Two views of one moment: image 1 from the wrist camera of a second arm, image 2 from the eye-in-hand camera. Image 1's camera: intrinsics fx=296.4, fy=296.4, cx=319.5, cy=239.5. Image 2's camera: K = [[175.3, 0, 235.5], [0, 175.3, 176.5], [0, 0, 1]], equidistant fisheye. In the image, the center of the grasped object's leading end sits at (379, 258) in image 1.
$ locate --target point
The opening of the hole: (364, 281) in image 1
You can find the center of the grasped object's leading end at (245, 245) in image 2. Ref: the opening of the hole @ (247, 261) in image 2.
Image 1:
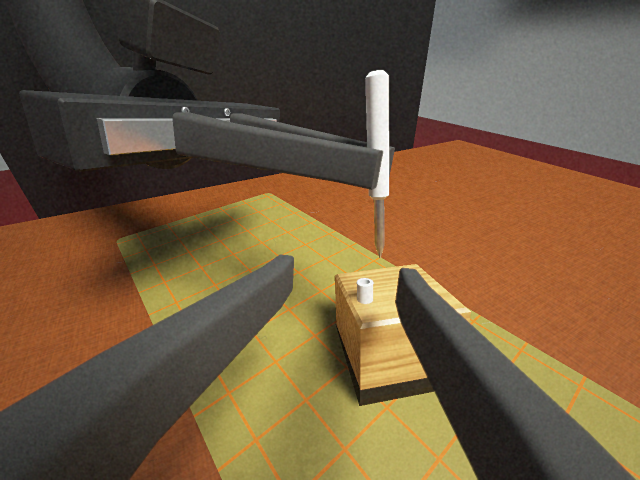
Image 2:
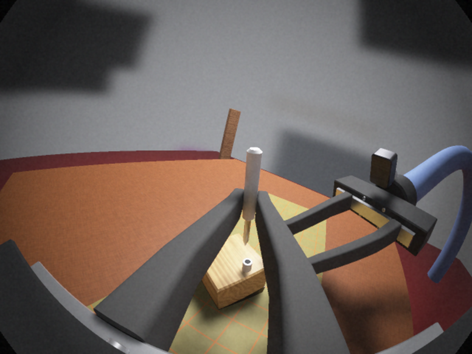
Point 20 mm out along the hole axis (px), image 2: (249, 247)
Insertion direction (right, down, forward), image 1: [0.05, 0.94, 0.35]
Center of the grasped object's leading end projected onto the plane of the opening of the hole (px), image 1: (379, 280)
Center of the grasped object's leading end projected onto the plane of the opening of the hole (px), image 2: (244, 255)
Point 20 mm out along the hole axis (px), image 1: (365, 249)
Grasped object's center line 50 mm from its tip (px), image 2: (249, 202)
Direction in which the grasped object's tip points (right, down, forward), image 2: [-0.04, 0.90, 0.43]
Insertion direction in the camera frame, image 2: [-0.04, 0.92, 0.40]
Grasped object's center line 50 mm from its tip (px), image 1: (378, 167)
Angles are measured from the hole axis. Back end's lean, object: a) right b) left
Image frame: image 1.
b
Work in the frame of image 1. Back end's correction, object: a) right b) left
a
